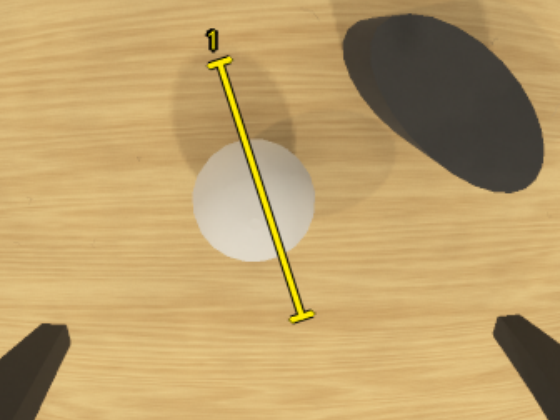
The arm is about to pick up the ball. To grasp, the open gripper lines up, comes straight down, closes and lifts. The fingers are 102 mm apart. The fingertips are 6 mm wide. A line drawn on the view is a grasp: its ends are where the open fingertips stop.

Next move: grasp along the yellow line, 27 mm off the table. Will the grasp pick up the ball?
Yes.
